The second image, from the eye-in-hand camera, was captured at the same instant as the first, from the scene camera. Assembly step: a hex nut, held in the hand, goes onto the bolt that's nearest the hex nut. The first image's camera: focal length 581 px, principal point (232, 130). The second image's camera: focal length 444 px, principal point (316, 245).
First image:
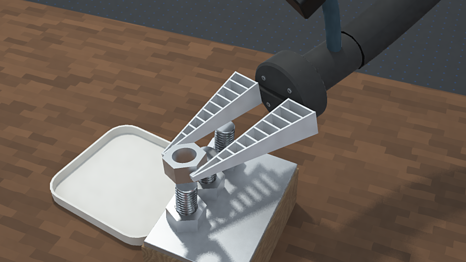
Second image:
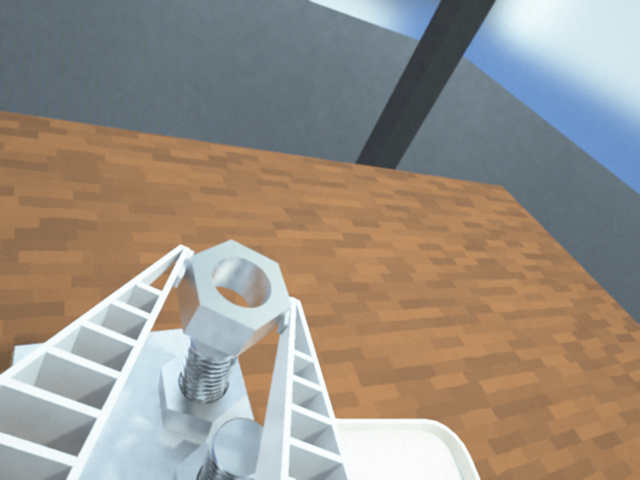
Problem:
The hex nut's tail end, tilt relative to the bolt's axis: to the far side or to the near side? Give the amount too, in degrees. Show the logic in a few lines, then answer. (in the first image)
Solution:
If it were straight, the hex nut would be seen about 43° from end-on
It's seen about 51° from end-on
Its tail end leans 51 - 43 = 8° to the far side, so its leading end points to the near side
Answer: 8° to the far side
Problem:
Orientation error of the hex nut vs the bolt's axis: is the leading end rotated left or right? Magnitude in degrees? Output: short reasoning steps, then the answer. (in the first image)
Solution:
Leading end at (186, 171)
10 mm back along its center line: (185, 161)
If it were straight, that would be at (186, 162)
The difference has a component of 1.3 px left
At about 1.2 px/mm, that's 1.3 / 1.2 = 1.1 mm
Its tail end leans asin(1.1 / 10) = 6° that way, so its leading end points right
Answer: 6° right
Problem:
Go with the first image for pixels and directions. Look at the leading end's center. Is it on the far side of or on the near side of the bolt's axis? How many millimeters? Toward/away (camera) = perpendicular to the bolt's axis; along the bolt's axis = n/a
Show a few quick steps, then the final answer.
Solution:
The first image: leading end at (186, 171), bolt at (186, 183)
The second image: leading end at (224, 310), bolt at (216, 337)
Let g be the gap along the axis, d the offset away from the first image's camera, and s the offset to the right in the first image
s ≈ 0.1 mm
In the first image it looks 10.7 mm out along the axis: 0.66 g + 0.75 d = 10.7
In the second image it looks 9.6 mm out along the axis: 0.59 g - 0.5 d - 0.63 s = 9.6
Solving: g = 16.3 mm, d = -0.1 mm
Answer: 0.1 mm to the near side
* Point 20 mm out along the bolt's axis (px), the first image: (186, 168)
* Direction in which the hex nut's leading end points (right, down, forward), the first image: [0.06, 0.81, 0.58]
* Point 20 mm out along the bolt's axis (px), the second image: (226, 304)
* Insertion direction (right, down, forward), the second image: [-0.31, 0.71, 0.63]
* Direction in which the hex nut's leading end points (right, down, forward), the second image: [-0.48, 0.65, 0.59]
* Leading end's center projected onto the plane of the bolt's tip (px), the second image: (216, 337)
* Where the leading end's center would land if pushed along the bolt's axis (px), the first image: (186, 183)
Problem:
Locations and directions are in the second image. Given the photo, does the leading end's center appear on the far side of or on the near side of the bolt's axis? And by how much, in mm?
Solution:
0.0 mm
